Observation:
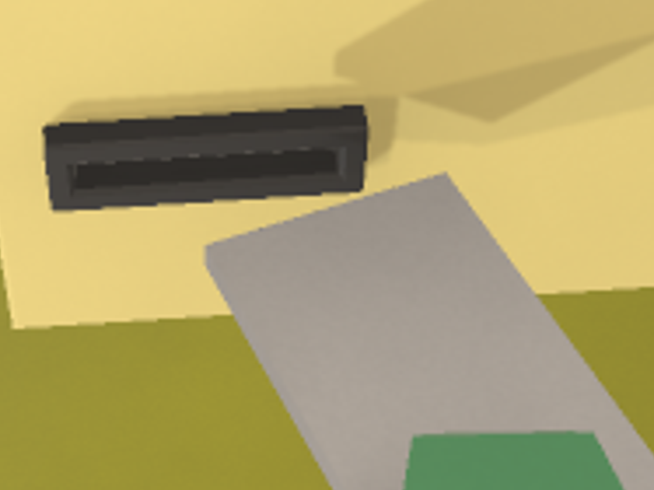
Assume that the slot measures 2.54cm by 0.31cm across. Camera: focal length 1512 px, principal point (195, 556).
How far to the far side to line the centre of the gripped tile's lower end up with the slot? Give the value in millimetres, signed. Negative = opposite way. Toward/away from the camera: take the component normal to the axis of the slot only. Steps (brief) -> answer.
Tip at (325, 216), slot at (207, 172)
Gap along the axis ≈ 5.1 mm
Pushed straight in, it lands at (319, 180)
Its miss has a component of 25.0 px to the far side
Scale that way ≈ 7.98 px/mm
Offset = 25.0 / 7.98 = 3.1 mm
Answer: -3.1

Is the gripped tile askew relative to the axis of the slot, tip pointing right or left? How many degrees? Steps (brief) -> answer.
Tip at (325, 216)
20 mm back along its center line: (421, 364)
If it were straight, that would be at (352, 376)
The difference has a component of 70.7 px right
At about 11.53 px/mm, that's 70.7 / 11.53 = 6.1 mm
Its back end leans asin(6.1 / 20) = 18° that way, so its tip points left
Answer: 18° left

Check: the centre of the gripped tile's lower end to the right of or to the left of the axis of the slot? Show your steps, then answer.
Tip at (325, 216), slot at (207, 172)
Gap along the axis ≈ 5.1 mm
Pushed straight in, it lands at (319, 180)
Its miss has a component of 109.6 px right
Scale that way ≈ 10.45 px/mm
Offset = 109.6 / 10.45 = 10.5 mm
Answer: right
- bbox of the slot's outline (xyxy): [73, 151, 340, 193]
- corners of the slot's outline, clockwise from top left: (73, 168), (340, 151), (339, 176), (75, 193)
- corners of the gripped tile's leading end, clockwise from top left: (203, 243), (444, 170), (441, 191), (203, 263)
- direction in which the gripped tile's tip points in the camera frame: [-0.38, -0.76, 0.53]
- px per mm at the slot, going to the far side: 8.1
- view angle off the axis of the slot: 41°
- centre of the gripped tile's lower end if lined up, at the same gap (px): (211, 209)
